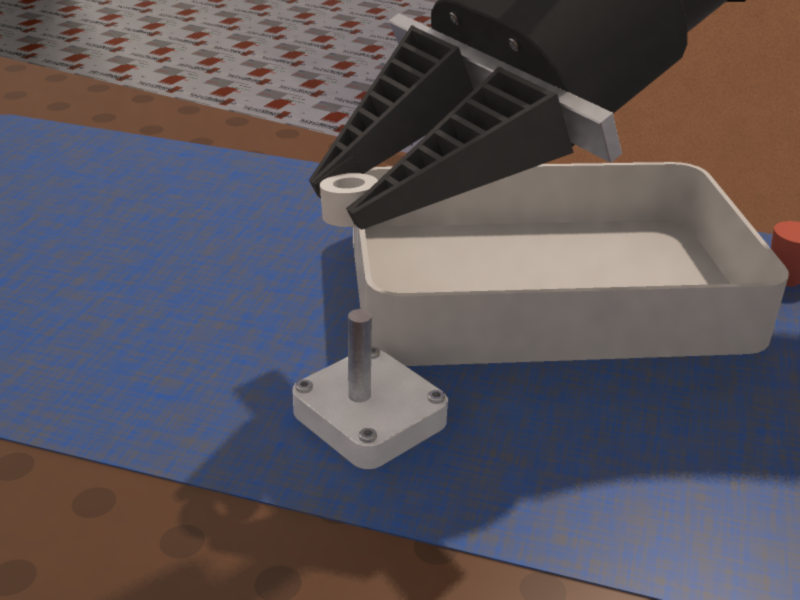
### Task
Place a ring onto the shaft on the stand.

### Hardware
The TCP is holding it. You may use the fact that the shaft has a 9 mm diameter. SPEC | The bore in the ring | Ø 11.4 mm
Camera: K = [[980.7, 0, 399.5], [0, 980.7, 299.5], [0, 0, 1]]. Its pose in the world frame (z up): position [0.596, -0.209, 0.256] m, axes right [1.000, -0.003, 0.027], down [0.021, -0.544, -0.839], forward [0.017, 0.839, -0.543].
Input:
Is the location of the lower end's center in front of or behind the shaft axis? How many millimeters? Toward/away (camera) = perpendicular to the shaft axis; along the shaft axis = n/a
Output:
Behind, 4.2 mm

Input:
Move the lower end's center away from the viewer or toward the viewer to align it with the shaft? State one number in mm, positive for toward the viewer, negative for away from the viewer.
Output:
4.2

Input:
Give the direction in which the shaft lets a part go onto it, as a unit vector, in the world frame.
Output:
[0.00, 0.00, -1.00]

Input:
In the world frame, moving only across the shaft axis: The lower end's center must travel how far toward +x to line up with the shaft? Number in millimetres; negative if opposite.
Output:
3.4

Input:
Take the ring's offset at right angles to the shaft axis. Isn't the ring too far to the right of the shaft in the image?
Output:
No

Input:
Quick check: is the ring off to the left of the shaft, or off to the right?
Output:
It's off to the left.

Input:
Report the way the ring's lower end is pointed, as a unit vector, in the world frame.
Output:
[0.07, -0.12, -0.99]

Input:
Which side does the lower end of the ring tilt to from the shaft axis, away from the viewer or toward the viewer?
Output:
Toward

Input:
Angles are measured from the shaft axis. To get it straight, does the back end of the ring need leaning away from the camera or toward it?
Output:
Toward the camera

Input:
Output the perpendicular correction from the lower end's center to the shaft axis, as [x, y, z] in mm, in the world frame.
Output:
[3.4, -4.1, 0.0]

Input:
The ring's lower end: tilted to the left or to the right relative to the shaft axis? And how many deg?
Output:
Right, 4°

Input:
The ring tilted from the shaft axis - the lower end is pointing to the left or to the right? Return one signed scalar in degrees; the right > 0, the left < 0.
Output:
4
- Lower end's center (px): (351, 216)
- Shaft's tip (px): (360, 315)
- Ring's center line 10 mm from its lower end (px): (349, 190)
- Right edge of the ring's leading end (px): (379, 215)
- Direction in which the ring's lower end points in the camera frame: [0.05, 0.90, 0.44]
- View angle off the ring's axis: 69°
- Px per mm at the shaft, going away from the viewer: 1.5

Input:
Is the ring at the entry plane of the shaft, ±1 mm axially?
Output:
No
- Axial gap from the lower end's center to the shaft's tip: 39.8 mm
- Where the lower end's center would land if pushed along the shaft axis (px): (351, 309)
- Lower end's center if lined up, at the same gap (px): (360, 222)
